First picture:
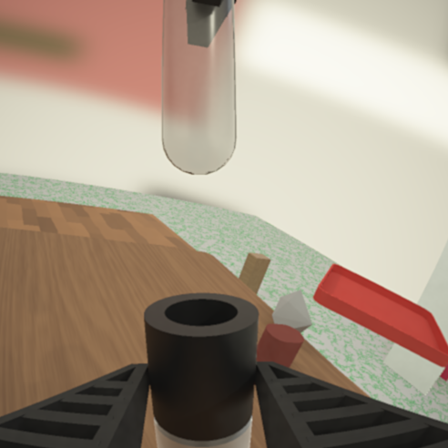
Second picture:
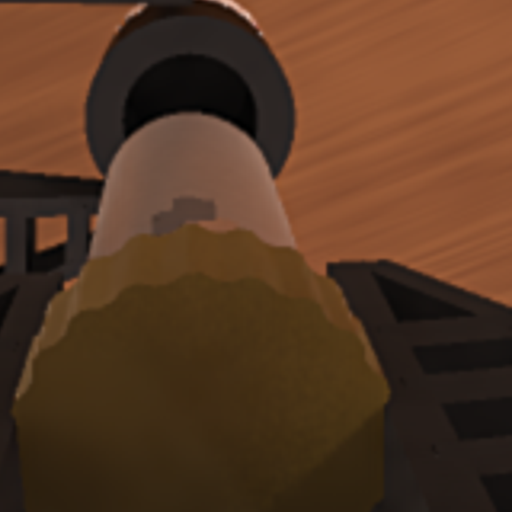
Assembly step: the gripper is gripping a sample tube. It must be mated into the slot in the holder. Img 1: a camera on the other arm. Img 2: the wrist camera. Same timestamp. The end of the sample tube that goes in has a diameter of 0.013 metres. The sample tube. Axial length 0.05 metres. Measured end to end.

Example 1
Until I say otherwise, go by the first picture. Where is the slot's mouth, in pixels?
[201, 311]

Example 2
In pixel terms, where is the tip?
[199, 174]

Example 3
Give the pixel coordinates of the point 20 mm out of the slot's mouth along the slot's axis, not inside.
[199, 204]

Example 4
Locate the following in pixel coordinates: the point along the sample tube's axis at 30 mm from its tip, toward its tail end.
[198, 18]

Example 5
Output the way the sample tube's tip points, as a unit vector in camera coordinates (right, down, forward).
[0.01, 0.97, 0.26]

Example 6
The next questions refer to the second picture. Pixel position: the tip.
[188, 177]

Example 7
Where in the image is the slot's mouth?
[190, 120]

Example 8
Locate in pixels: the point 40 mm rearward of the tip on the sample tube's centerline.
[198, 364]

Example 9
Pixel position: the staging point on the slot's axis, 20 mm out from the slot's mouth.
[192, 163]

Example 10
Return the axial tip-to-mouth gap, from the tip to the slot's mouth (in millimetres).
25.3 mm

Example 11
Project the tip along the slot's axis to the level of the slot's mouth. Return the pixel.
[186, 120]

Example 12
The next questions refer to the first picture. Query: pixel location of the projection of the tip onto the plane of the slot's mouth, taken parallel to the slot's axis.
[201, 311]

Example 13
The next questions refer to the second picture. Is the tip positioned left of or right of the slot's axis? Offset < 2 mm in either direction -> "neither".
neither

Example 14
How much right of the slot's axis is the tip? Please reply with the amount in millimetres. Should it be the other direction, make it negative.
-0.4

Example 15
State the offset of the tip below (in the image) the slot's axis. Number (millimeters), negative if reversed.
0.0

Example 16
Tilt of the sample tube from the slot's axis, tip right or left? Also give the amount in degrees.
0 degrees

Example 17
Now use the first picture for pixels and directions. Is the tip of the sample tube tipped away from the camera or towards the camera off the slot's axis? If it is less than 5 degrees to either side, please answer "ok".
ok
